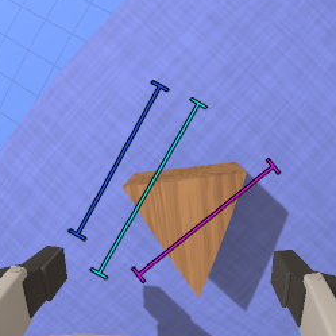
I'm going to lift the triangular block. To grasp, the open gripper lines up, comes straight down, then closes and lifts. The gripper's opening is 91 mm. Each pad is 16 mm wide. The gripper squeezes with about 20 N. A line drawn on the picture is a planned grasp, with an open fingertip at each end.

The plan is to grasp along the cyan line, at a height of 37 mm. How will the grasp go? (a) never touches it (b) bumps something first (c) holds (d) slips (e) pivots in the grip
a
